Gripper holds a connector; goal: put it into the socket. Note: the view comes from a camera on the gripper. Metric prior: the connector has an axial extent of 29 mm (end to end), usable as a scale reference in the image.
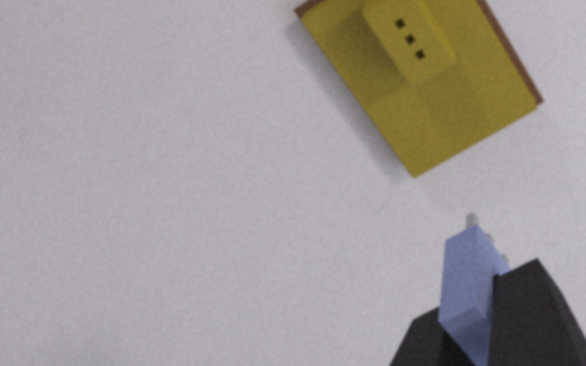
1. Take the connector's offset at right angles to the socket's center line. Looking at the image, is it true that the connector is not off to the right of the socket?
No
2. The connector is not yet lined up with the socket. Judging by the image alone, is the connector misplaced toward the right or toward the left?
Toward the right
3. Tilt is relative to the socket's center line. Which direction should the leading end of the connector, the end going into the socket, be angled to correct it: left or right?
left
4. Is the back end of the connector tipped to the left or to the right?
left
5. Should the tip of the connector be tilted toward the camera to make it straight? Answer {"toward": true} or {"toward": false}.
{"toward": false}
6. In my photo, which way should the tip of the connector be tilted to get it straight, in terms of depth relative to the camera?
Away from the camera
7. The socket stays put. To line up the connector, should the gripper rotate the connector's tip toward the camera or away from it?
Rotate the tip 2.4° away from the camera.
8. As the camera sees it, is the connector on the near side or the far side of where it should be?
the far side
